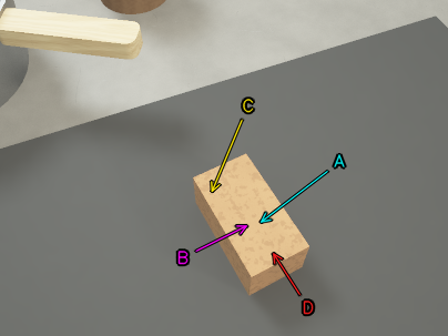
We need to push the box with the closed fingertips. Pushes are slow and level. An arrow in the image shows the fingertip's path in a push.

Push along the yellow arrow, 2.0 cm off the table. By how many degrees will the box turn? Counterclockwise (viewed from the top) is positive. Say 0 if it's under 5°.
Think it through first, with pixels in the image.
The push goes from (241, 119) to (212, 191).
In the image, it goes mostly down.
The center of mass is at (247, 222).
The push's line passes left of the center of mass.
Pushing down, left of the center of mass, turns it counterclockwise.
Answer: 20
